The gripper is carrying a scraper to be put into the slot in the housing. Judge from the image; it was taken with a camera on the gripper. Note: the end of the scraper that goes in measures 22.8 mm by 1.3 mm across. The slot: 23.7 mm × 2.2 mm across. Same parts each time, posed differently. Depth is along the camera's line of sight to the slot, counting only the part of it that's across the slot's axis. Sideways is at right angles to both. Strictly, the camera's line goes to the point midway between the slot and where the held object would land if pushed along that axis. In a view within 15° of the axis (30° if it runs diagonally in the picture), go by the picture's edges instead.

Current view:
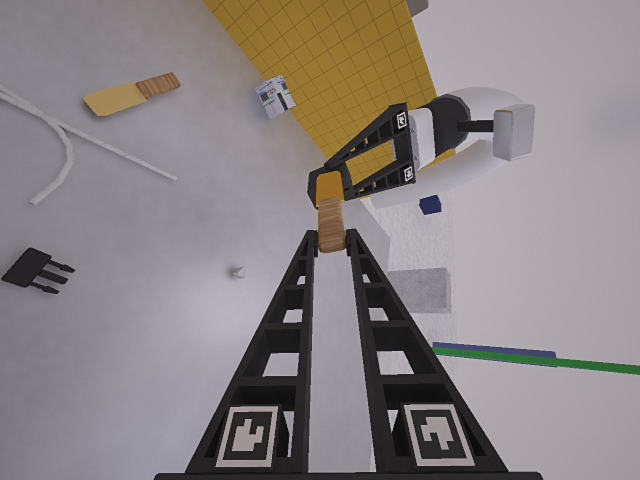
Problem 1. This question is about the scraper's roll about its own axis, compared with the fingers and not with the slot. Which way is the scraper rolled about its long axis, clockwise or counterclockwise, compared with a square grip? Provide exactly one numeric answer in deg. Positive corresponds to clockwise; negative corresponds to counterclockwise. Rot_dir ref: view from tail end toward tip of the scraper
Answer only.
-11
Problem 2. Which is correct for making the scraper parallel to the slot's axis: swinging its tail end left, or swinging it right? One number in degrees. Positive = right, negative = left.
0
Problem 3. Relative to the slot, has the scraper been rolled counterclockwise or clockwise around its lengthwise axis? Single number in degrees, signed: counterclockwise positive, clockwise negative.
-11

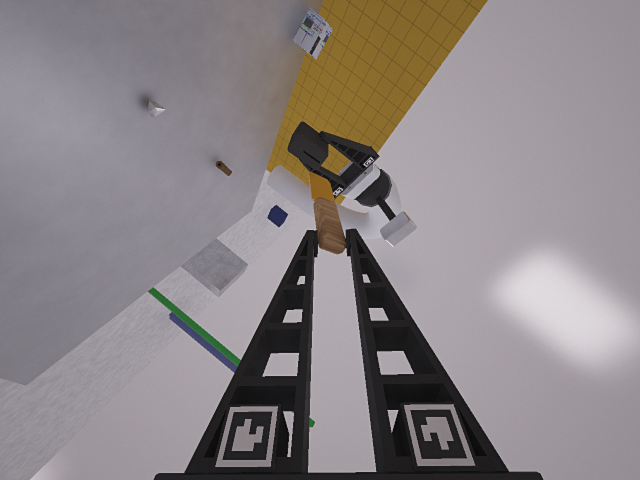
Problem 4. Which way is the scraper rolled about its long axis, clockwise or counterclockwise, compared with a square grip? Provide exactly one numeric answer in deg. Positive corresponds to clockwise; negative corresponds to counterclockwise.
30
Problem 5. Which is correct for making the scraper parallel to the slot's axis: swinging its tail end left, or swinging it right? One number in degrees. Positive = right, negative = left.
-6
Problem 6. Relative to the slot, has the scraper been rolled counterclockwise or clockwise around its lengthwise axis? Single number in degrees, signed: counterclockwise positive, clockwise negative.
8

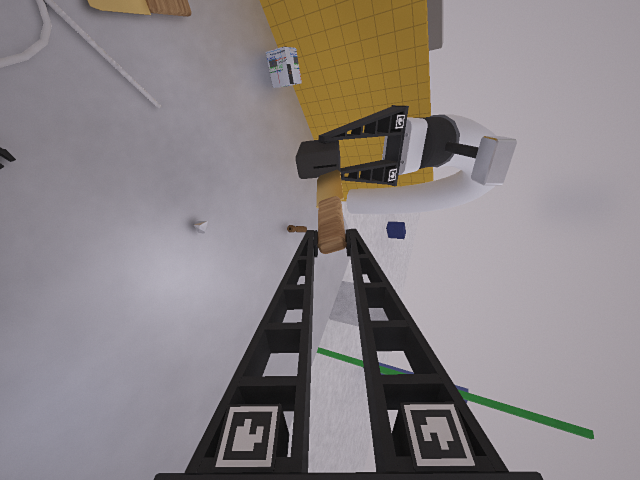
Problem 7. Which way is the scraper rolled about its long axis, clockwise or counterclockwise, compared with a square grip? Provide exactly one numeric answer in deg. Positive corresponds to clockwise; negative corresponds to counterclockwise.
-18
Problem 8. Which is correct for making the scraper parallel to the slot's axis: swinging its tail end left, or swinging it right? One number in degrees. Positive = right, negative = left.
-3
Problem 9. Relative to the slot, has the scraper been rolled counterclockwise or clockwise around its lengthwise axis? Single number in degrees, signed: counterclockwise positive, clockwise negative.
13

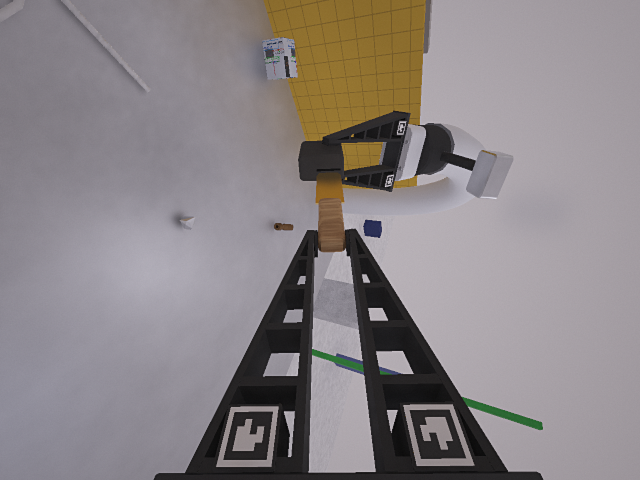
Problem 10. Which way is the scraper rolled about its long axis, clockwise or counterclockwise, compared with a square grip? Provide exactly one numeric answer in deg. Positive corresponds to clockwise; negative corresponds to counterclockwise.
0
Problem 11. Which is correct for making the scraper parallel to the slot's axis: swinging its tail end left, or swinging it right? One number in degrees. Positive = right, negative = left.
0
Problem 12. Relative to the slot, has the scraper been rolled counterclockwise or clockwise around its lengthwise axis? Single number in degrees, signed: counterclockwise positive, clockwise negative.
0

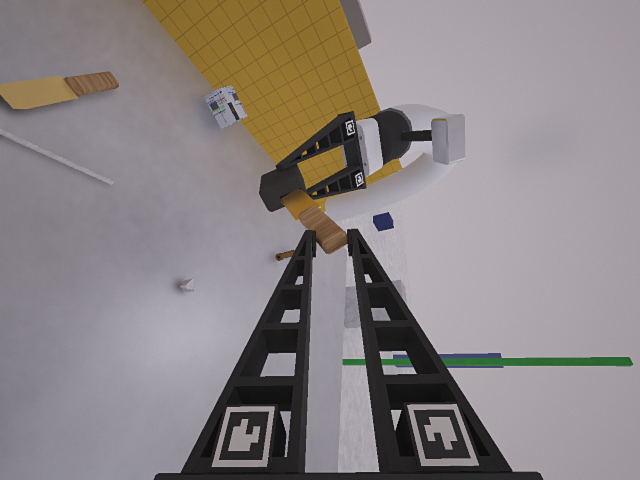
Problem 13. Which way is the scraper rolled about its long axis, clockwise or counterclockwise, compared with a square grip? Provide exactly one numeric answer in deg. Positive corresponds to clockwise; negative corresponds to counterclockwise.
-22
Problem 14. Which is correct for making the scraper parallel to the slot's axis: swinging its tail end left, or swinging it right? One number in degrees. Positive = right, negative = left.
-13
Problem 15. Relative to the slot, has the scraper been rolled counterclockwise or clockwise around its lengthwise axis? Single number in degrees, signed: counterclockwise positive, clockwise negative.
2

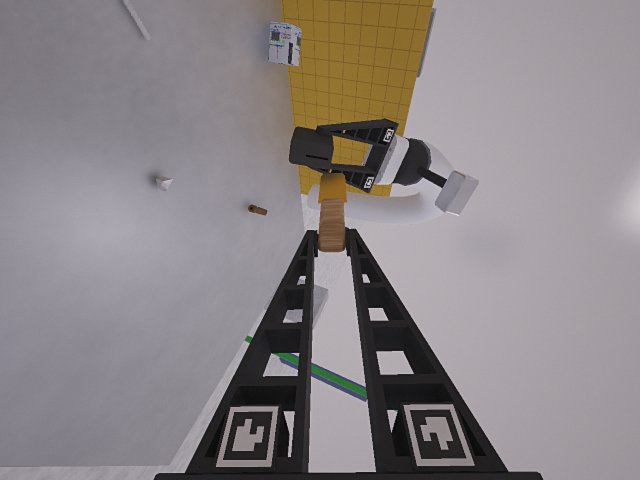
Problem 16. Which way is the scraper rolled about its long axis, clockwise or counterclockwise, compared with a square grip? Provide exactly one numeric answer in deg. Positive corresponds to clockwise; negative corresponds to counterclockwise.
0
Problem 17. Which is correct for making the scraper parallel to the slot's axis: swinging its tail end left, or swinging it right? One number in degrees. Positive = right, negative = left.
2
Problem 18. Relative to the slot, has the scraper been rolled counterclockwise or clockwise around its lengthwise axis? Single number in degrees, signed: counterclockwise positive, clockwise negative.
12

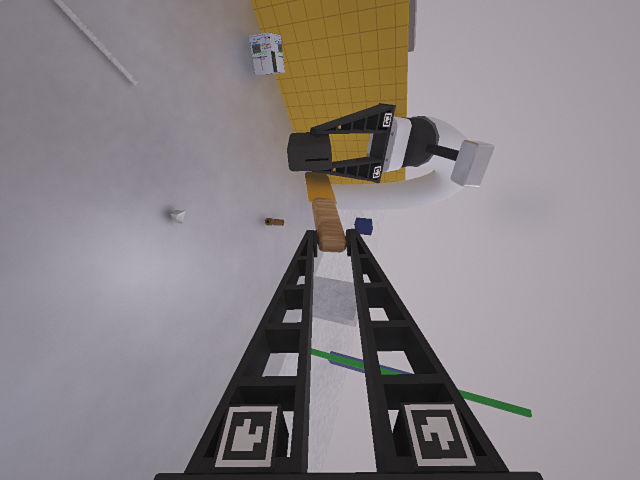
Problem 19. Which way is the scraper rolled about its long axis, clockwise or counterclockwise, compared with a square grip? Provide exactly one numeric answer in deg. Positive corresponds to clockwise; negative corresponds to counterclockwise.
12
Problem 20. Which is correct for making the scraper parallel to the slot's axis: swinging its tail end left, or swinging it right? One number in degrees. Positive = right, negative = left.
-4
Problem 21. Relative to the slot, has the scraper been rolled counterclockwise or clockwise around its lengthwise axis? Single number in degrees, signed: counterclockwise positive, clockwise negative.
-12

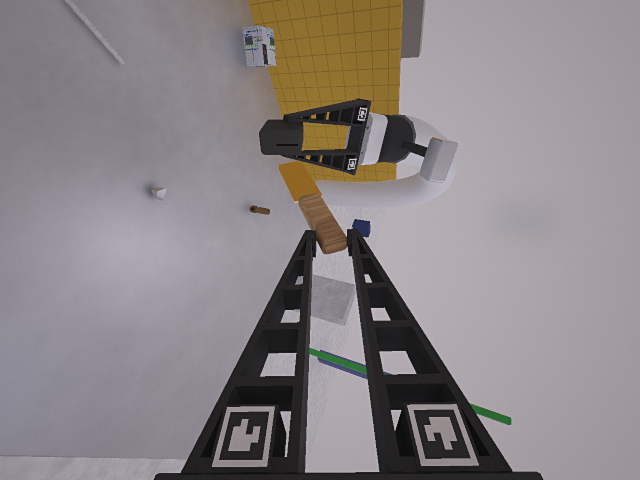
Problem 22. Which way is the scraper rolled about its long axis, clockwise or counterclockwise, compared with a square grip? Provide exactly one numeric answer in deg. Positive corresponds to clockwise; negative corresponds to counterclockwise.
1
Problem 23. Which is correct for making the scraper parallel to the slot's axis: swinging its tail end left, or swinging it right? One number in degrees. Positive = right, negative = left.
-21
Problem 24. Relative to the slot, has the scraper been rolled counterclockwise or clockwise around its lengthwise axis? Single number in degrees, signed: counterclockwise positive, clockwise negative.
3
